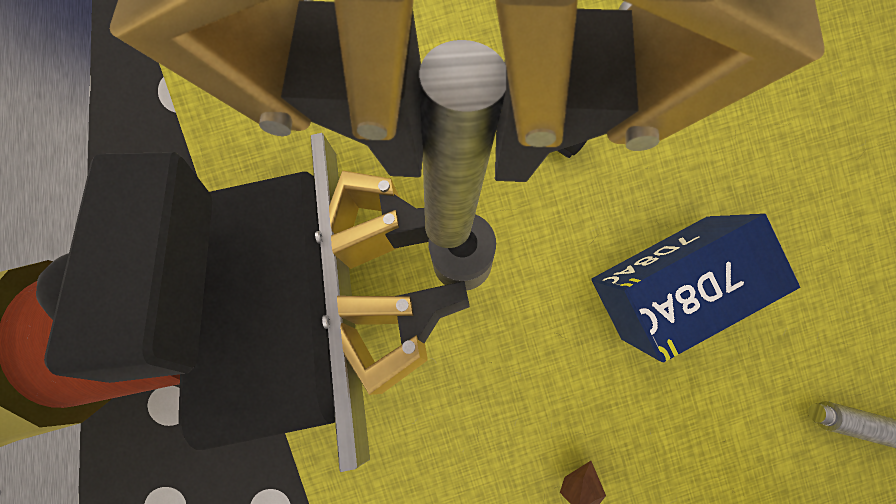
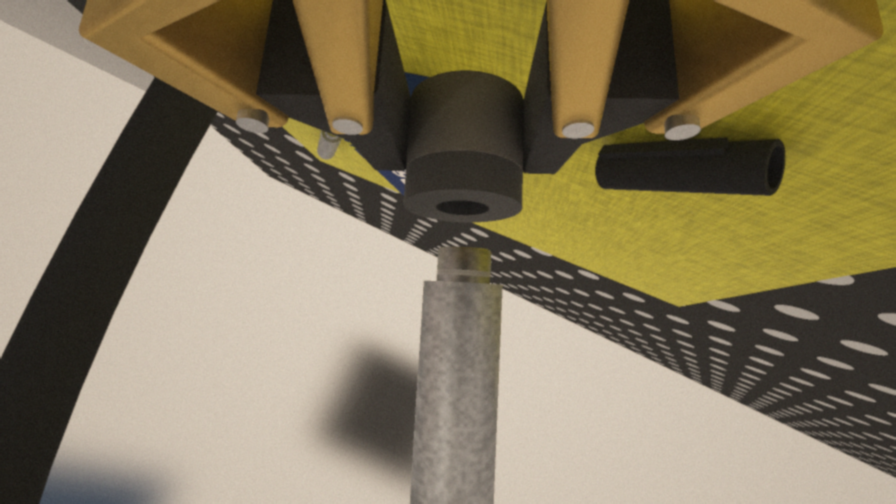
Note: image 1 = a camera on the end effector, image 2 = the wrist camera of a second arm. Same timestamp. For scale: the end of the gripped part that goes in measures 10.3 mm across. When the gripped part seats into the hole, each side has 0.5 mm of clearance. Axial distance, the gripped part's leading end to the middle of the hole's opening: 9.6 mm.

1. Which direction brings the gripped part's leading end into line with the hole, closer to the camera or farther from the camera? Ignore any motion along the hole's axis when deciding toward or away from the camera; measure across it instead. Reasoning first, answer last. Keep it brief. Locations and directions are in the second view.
The second view: leading end at (464, 249), hole at (462, 208)
The first view: leading end at (447, 233), hole at (462, 242)
Let g be the gap along the axis, d the offset away from the second view's camera, and s the offset to the right in the second view
s ≈ 0.8 mm
In the second view it looks 7.9 mm out along the axis: 0.96 g + 0.27 d = 7.9
In the first view it looks -5.0 mm across the axis (right is positive): 0.99 d - 0.17 s = -5.0
Solving: g = 9.6 mm, d = -4.9 mm
=> farther
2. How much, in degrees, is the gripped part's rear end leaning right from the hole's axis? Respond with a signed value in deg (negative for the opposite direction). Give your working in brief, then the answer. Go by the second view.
Leading end at (464, 249)
30 mm back along its center line: (456, 409)
If it were straight, that would be at (458, 413)
The difference has a component of 2.2 px left
At about 5.47 px/mm, that's 2.2 / 5.47 = 0.4 mm
Its rear end leans asin(0.4 / 30) = 1° that way, so its leading end points right
=> -1
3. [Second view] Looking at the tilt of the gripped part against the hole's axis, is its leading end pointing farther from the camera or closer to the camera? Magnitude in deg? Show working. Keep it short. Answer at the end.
If it were straight, the gripped part would be seen about 80° from end-on
It's seen about 84° from end-on
Its rear end leans 84 - 80 = 4° farther from the camera, so its leading end points closer to the camera
=> closer, 4°
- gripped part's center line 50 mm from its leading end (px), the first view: (455, 153)
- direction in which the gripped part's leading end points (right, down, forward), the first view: [-0.05, 0.34, 0.94]
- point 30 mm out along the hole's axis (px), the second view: (456, 355)
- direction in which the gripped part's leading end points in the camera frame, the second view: [0.06, -0.99, 0.11]
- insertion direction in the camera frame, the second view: [0.04, -0.98, 0.18]
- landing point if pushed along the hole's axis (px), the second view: (466, 201)
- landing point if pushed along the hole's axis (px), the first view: (448, 243)
